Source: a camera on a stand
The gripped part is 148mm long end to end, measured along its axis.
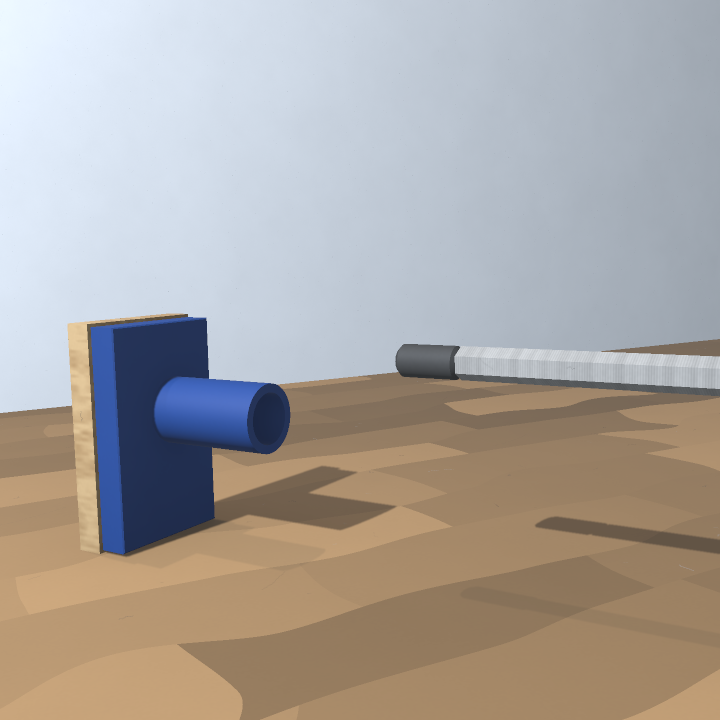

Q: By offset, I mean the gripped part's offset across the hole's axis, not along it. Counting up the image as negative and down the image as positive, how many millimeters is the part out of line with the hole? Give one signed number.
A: -16.1 mm
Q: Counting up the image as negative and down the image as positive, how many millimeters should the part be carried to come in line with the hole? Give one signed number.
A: +16.1 mm
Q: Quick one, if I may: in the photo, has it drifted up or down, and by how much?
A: Up, 16.1 mm
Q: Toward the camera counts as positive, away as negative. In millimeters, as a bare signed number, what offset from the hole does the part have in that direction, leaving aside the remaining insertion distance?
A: 3.2
